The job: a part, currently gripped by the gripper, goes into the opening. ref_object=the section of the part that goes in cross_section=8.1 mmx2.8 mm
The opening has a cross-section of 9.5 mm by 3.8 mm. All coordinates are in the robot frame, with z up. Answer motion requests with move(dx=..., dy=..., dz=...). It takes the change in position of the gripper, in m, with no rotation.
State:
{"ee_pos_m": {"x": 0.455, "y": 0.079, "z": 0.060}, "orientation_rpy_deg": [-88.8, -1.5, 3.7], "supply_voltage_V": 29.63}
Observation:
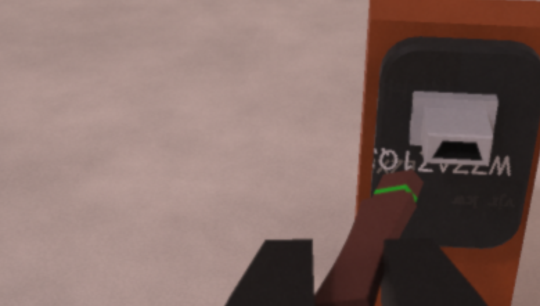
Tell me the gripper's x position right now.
0.455
